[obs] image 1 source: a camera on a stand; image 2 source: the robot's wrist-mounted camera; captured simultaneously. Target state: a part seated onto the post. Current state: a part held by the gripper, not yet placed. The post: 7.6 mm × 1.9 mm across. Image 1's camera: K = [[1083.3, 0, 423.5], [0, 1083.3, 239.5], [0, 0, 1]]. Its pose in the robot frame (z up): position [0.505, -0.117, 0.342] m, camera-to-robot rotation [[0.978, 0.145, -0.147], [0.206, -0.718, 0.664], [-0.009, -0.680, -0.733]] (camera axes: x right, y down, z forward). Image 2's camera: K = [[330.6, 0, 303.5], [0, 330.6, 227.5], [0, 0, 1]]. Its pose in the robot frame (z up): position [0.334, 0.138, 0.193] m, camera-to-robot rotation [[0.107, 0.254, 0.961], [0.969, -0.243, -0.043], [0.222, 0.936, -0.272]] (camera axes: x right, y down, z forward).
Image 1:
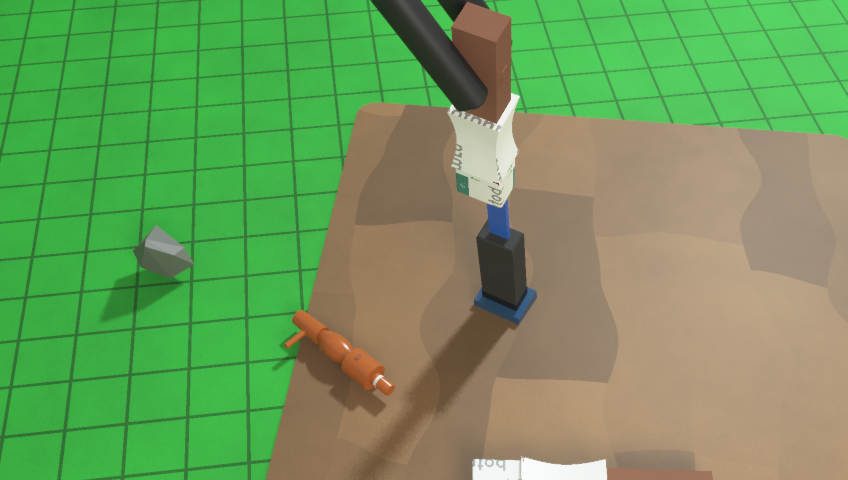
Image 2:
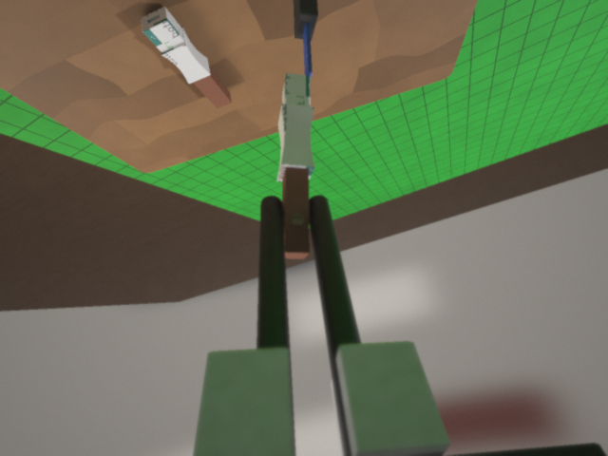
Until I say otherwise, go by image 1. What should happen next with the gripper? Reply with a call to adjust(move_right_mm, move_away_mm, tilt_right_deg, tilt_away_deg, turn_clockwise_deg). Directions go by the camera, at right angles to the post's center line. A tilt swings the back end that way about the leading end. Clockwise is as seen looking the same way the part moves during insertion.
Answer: adjust(3.5, 5.8, -2, 3, 2)

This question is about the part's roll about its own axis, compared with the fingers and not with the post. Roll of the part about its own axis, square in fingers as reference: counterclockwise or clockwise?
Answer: Clockwise

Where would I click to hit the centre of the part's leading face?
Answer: [485, 187]

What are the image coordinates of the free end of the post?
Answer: [495, 182]

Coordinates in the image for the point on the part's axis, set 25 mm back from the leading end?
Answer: [484, 144]

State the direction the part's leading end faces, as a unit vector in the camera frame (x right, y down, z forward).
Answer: [0.06, 0.51, 0.86]

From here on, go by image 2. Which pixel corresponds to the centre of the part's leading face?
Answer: [295, 86]

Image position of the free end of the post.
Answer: [308, 78]

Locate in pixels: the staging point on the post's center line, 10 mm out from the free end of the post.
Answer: [309, 95]

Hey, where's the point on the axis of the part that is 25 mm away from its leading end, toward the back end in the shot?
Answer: [295, 132]

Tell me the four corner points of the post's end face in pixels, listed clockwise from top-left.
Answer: [309, 73], [311, 73], [308, 83], [306, 83]

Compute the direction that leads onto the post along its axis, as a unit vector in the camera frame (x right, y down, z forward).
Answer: [-0.04, -0.95, 0.32]

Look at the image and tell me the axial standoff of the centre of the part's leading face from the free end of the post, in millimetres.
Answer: 5.6

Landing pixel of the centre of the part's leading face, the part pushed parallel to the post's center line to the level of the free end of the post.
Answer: [295, 76]

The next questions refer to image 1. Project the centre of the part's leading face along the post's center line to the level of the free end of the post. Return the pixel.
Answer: [486, 197]
